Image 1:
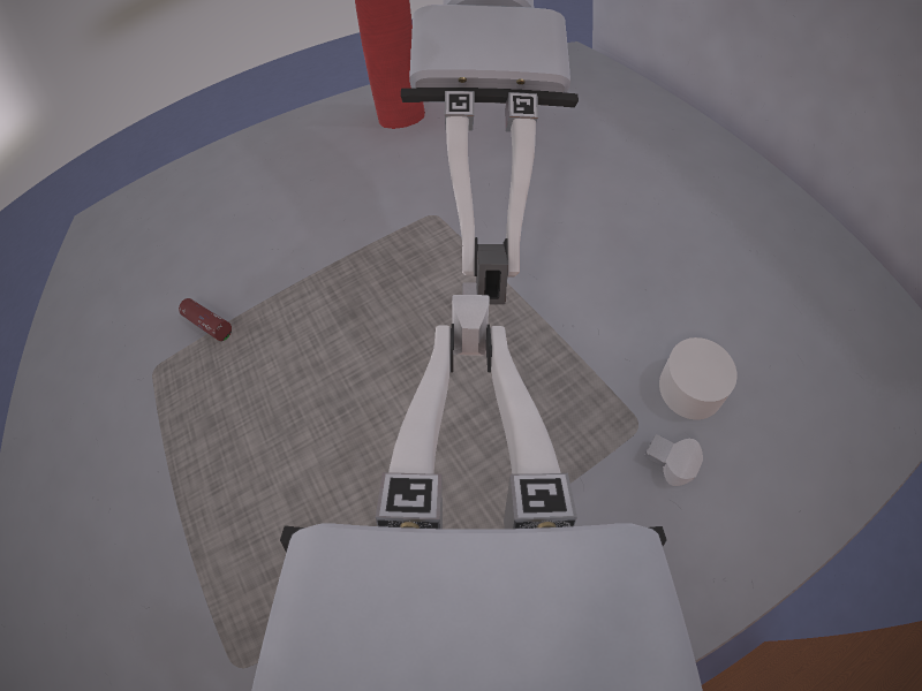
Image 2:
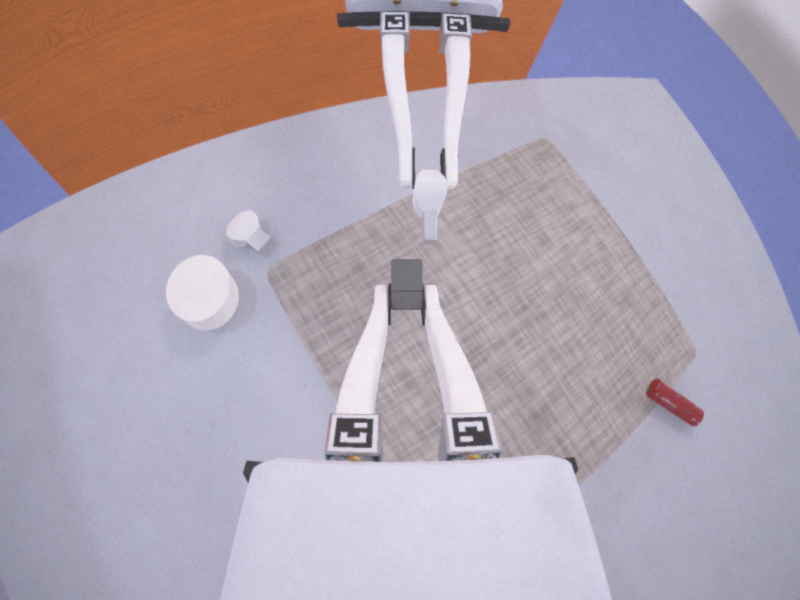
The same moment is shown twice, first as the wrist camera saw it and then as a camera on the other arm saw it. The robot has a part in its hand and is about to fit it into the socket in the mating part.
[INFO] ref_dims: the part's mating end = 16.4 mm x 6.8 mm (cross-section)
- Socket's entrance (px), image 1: (492, 284)
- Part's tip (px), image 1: (469, 295)
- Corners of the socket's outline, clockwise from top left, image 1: (486, 270), (500, 271), (498, 298), (485, 298)
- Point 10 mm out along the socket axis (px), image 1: (493, 294)
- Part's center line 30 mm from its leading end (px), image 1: (470, 329)
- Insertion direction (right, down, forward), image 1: [0.01, -0.60, 0.80]
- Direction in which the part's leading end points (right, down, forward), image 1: [0.01, -0.60, 0.80]
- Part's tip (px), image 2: (429, 242)
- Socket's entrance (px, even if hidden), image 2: (405, 261)
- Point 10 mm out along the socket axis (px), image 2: (405, 243)
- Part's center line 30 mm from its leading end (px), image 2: (428, 188)
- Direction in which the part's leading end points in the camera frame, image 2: [0.00, 1.00, -0.03]
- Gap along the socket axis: 10.6 mm
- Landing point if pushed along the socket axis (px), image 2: (429, 262)
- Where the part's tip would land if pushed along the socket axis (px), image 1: (468, 285)
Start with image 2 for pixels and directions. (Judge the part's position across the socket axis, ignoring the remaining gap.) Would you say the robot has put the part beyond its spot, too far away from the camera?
Yes
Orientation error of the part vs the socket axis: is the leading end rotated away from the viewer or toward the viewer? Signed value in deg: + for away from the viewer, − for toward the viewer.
0
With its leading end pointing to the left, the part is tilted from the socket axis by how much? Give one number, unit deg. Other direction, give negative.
0
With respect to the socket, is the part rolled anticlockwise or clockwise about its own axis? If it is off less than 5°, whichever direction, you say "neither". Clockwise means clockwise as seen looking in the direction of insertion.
neither
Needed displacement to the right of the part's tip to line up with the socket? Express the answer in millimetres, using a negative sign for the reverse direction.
-12.5
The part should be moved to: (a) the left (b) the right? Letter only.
a
